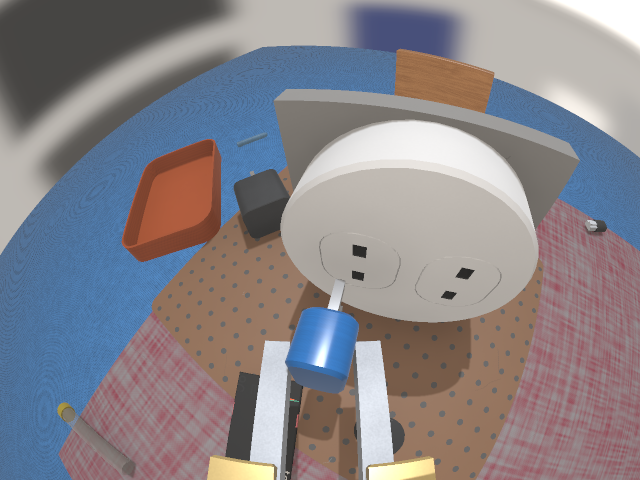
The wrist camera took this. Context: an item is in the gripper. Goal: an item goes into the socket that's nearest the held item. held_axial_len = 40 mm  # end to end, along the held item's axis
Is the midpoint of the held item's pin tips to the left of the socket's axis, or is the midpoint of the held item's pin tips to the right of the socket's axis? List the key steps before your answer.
Leading end at [339, 296], socket at [358, 264]
Gap along the axis ≈ 16.0 mm
Pushed straight in, it lands at [348, 266]
Its miss has a component of 8.9 px to the left
Scale that way ≈ 2.11 px/mm
Offset = 8.9 / 2.11 = 4.2 mm
Answer: left
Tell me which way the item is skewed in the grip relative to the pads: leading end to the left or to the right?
right
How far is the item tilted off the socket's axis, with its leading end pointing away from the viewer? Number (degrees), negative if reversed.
7
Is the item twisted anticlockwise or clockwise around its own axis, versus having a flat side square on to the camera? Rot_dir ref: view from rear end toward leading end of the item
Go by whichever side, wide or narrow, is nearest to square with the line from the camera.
anticlockwise
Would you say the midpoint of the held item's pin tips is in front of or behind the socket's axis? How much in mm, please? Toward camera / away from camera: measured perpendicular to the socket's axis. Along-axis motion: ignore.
behind, 4.5 mm
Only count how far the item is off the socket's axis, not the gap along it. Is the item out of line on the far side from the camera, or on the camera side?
On the far side from the camera, 4.5 mm.
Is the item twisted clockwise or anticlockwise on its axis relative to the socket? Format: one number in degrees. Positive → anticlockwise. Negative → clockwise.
-2
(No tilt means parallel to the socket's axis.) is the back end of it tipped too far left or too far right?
right
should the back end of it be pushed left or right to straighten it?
left
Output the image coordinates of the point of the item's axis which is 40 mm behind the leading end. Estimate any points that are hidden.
[316, 381]
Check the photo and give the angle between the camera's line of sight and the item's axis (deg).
60°
